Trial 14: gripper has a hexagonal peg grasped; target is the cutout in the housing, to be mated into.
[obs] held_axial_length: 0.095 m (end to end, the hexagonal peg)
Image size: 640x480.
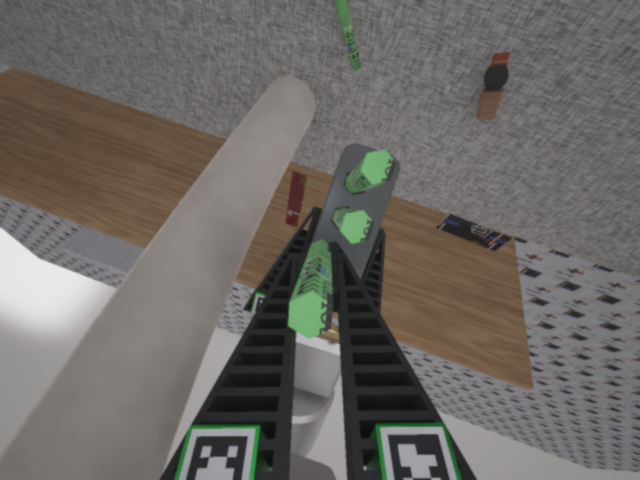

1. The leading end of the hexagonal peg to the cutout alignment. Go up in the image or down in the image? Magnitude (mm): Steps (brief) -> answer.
Tip at (320, 249), cutout at (331, 253)
Gap along the axis ≈ 7.2 mm
Pushed straight in, it lands at (320, 248)
Its miss has a component of 5.3 px up in the image
Scale that way ≈ 1.64 px/mm
Offset = 5.3 / 1.64 = 3.2 mm
Final answer: down, 3.2 mm
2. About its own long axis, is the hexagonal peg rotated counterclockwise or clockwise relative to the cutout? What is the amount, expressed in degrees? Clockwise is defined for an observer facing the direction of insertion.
counterclockwise, 15 deg
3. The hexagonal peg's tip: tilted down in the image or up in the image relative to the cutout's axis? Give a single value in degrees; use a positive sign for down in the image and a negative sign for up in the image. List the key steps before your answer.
Tip at (320, 249)
50 mm back along its center line: (317, 271)
If it were straight, that would be at (319, 268)
The difference has a component of 2.6 px down in the image
At about 2.42 px/mm, that's 2.6 / 2.42 = 1.1 mm
Its back end leans asin(1.1 / 50) = 1° that way, so its tip points up in the image
Final answer: -1
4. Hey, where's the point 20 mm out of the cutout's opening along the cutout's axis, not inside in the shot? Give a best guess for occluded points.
(332, 259)
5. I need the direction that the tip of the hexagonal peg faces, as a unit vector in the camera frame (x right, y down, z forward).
[0.03, -0.14, 0.99]
